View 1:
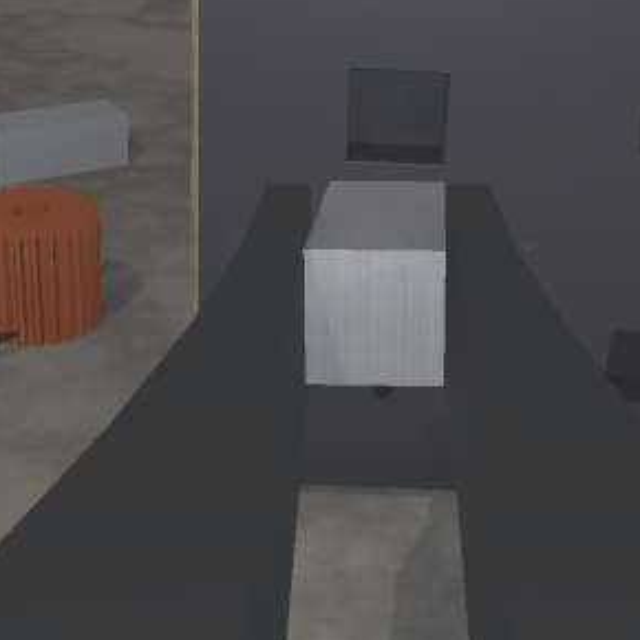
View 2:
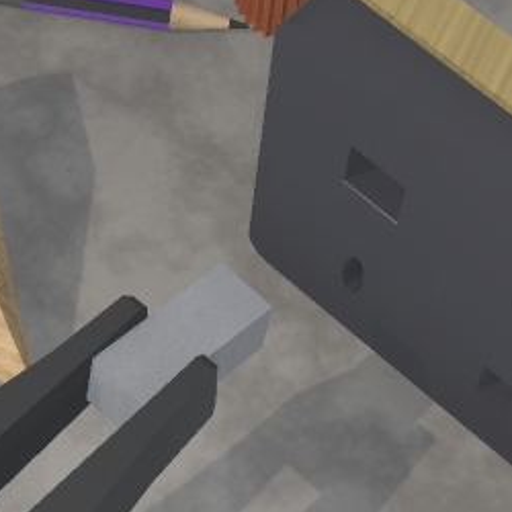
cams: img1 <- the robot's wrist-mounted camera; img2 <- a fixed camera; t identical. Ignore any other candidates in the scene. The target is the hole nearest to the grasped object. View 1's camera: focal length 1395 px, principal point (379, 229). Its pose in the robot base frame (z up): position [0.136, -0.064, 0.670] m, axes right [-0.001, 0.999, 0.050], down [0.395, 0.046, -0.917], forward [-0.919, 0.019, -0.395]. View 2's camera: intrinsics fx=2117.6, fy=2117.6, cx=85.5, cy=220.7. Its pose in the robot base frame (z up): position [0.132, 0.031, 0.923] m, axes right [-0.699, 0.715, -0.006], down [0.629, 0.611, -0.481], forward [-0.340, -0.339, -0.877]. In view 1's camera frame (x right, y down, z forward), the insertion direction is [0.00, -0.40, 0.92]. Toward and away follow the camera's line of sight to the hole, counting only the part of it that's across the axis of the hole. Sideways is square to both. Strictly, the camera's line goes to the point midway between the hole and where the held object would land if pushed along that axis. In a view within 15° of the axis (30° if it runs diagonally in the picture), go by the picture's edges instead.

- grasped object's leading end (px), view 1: (386, 236)
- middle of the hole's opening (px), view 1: (397, 118)
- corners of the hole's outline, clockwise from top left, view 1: (351, 69), (448, 74), (442, 165), (347, 161)
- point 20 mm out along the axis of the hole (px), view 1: (399, 177)
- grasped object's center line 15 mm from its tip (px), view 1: (381, 274)
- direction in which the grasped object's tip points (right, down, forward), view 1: [0.04, -0.23, 0.97]
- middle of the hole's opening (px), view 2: (373, 184)
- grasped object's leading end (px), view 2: (242, 305)
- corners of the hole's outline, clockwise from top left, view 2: (350, 145), (405, 188), (396, 223), (343, 181)
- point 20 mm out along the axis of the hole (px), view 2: (294, 261)
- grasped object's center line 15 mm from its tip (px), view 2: (177, 354)
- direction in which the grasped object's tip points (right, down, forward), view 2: [0.72, -0.50, 0.47]
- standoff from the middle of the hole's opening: 31.0 mm
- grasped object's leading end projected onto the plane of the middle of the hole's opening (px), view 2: (366, 186)
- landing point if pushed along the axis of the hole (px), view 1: (385, 135)

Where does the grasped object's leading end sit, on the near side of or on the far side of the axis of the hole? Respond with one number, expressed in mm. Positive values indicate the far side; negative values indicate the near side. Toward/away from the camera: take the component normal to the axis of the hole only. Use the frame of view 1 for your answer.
2.1

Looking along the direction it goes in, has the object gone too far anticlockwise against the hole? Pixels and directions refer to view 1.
Yes

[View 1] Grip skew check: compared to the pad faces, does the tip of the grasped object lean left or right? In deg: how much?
2.4° right

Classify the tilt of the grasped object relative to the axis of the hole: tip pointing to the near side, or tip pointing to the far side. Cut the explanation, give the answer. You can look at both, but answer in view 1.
far side

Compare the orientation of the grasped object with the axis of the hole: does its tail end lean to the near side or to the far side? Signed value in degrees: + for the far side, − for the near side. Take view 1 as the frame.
-10.3

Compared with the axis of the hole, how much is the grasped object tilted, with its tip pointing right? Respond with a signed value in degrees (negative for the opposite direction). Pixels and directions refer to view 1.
2.1

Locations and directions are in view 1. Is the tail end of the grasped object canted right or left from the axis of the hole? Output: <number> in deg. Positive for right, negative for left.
-2.1
